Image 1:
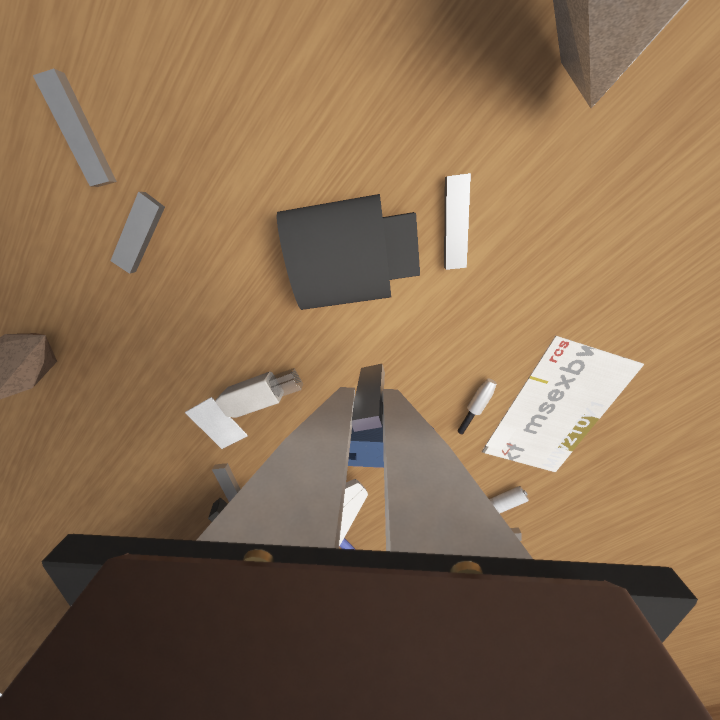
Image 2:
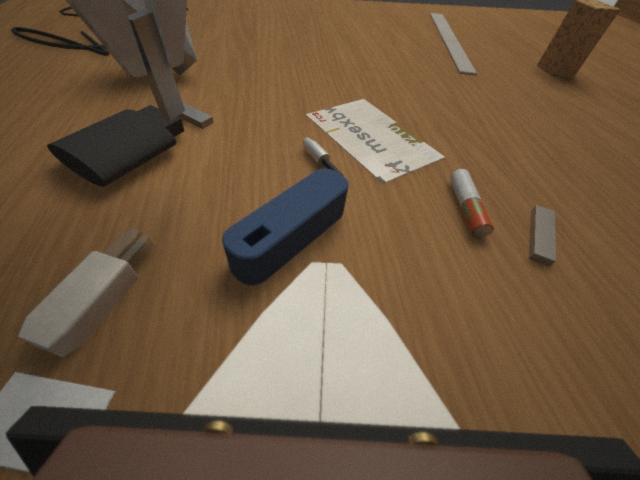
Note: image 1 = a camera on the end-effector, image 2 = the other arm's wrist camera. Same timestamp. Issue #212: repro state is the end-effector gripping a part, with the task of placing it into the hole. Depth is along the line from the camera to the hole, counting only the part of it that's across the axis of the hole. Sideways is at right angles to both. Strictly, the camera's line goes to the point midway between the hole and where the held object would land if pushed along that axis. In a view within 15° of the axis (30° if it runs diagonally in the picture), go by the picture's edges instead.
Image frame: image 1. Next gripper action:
Swing the part's rear end 3° to the right, pivoting on its tip. Twist it 17° clockwise, as seen from its rear end. Move the part 9.4 mm to the left and 69.1 mm away from the viewer. Then guide it straight in.
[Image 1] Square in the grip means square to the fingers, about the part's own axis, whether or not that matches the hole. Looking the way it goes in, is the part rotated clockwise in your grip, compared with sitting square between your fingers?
No
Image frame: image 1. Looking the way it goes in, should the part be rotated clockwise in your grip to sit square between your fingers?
Yes
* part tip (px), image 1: (372, 370)
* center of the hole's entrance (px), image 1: (346, 456)
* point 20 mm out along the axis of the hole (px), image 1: (343, 483)
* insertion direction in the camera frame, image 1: [0.04, -0.46, 0.89]
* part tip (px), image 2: (174, 114)
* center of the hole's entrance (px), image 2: (256, 235)
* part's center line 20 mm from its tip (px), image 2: (157, 68)
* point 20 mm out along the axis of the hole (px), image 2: (251, 198)
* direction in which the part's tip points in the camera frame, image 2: [-0.04, 0.61, 0.79]
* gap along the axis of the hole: 18.0 mm
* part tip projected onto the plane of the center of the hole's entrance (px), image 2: (184, 148)
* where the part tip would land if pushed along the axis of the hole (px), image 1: (373, 353)
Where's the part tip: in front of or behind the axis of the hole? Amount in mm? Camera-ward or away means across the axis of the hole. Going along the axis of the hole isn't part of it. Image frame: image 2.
66.4 mm behind
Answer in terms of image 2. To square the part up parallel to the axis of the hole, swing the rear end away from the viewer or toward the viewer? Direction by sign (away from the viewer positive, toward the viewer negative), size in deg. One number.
1
